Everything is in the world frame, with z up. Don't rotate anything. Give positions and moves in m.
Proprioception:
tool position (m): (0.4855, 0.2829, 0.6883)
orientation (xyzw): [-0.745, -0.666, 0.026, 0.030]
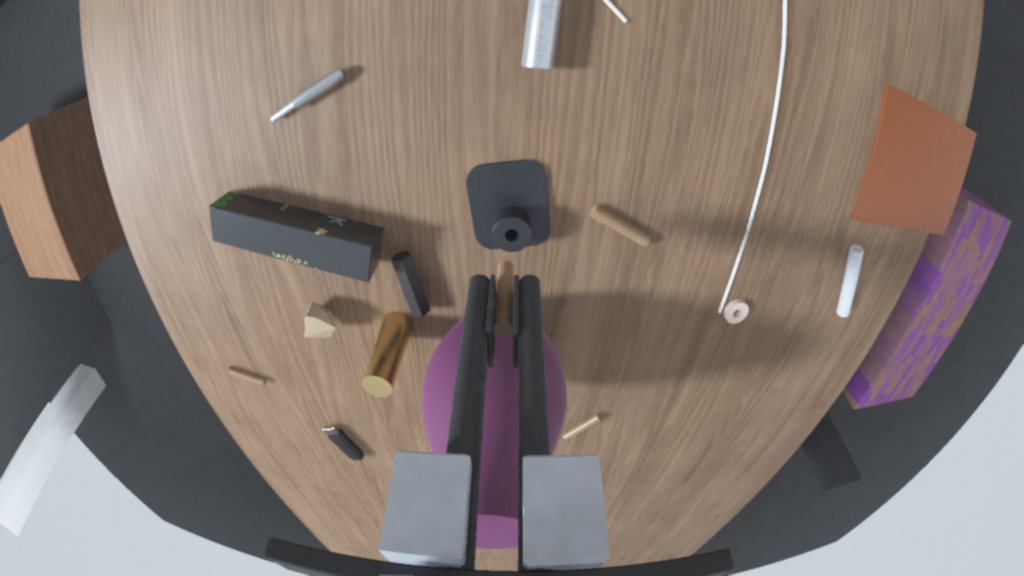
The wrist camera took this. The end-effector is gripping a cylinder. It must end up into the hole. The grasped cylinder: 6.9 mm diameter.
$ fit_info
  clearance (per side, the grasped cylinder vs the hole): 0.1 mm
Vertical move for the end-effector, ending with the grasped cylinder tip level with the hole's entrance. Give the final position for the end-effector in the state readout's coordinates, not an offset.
(0.4855, 0.2829, 0.6538)
